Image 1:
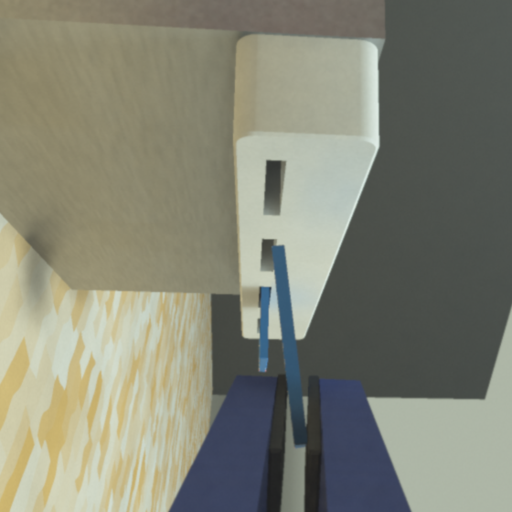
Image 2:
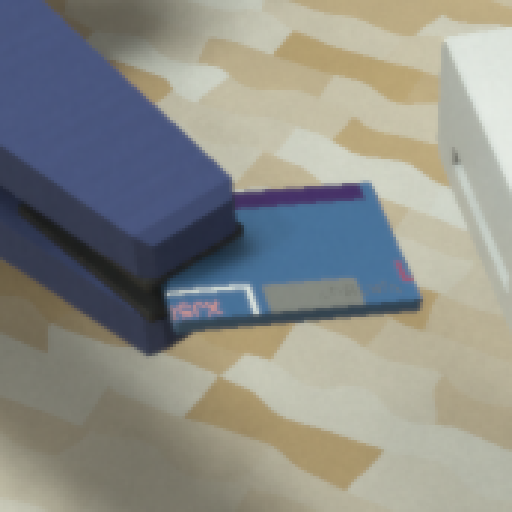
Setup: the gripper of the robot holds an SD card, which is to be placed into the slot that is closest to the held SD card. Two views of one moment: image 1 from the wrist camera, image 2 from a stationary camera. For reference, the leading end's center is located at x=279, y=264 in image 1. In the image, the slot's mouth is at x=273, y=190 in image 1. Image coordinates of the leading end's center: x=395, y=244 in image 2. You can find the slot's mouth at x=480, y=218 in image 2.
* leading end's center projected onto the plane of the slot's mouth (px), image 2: x=488, y=228
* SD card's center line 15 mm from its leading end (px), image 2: x=285, y=253
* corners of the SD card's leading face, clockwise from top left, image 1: x=271, y=245, x=284, y=244, x=285, y=280, x=275, y=281
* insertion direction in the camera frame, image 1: [0.01, -0.97, 0.22]
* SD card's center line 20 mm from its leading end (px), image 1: x=292, y=376

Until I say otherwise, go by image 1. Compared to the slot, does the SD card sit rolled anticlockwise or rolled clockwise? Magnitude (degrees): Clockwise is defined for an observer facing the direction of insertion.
3° anticlockwise

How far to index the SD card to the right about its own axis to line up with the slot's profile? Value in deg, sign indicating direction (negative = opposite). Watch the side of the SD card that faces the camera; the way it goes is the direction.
3

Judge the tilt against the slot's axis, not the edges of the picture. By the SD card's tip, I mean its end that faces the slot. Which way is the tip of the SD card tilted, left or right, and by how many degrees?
Left, 7 degrees

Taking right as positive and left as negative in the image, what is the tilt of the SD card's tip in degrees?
-7°
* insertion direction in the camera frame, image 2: [0.98, -0.16, 0.15]

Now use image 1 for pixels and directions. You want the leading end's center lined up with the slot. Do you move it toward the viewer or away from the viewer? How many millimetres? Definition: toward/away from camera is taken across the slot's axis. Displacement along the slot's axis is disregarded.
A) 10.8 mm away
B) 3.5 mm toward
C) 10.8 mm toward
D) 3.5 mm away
B
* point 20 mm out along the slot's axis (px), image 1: x=271, y=300
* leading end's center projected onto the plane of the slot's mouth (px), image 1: x=280, y=198

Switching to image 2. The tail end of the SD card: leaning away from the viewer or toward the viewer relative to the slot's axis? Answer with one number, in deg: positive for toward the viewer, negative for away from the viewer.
6

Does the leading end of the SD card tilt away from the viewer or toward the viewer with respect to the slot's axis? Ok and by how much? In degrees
6° away
